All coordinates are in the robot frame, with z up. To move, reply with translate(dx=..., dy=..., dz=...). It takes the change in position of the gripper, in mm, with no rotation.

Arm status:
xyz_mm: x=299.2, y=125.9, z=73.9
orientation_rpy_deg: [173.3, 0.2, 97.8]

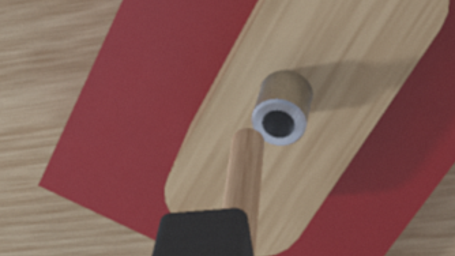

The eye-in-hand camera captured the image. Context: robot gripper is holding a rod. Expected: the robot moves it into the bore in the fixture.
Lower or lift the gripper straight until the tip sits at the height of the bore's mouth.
translate(dx=0.0, dy=0.0, dz=-4.4)
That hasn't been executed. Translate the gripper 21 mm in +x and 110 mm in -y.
translate(dx=21.0, dy=-110.0, dz=0.0)
